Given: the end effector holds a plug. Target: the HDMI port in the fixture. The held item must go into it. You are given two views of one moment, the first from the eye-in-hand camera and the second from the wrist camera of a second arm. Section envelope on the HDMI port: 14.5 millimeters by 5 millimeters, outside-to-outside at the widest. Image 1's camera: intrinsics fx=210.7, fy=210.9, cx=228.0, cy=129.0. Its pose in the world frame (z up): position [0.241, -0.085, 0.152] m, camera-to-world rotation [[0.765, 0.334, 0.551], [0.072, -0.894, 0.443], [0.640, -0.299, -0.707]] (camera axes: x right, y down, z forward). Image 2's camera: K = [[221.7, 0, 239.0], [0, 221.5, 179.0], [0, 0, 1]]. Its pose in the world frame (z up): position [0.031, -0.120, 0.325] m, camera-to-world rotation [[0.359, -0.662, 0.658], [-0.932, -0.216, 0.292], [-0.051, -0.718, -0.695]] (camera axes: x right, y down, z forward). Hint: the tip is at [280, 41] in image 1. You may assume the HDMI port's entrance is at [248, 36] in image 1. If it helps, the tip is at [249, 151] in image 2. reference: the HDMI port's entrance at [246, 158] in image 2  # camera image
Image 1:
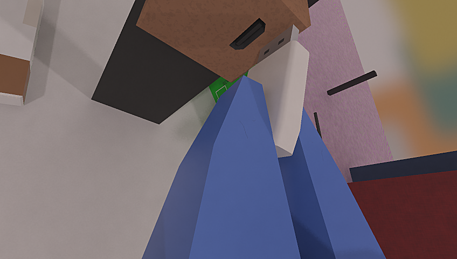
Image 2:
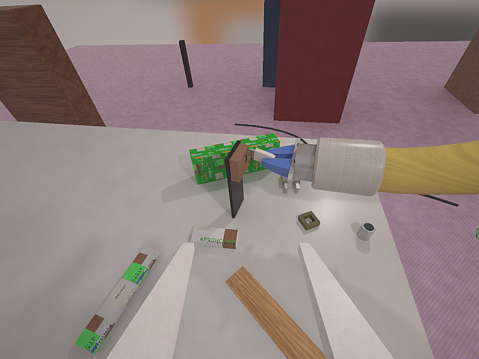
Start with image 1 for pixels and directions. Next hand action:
Swing the plug's rear end 10 deg right, pivoting on its tip. Turn it 4 deg clockwise, as seen from its rear end. Move the plug 11 mm left. Then push it straight in.

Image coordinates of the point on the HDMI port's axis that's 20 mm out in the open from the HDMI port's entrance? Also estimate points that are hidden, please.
[246, 84]

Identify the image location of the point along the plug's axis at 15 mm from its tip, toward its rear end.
[273, 77]

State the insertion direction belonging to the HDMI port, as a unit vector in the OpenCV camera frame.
[0.07, -0.89, 0.44]

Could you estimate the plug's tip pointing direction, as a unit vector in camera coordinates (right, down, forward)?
[0.24, -0.88, 0.40]

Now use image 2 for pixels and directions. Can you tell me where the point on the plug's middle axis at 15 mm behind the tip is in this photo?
[258, 155]

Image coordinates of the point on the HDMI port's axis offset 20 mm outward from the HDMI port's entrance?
[259, 160]

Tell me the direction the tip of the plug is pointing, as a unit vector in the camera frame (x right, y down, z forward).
[-0.88, -0.39, 0.27]

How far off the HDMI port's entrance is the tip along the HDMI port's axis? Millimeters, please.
3 mm

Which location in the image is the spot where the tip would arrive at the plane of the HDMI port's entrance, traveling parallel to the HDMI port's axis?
[247, 151]

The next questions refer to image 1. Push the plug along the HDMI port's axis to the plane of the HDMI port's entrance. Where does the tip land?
[280, 35]

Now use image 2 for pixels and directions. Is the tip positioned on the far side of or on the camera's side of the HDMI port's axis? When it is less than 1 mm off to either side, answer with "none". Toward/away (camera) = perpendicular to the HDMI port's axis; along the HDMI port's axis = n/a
none
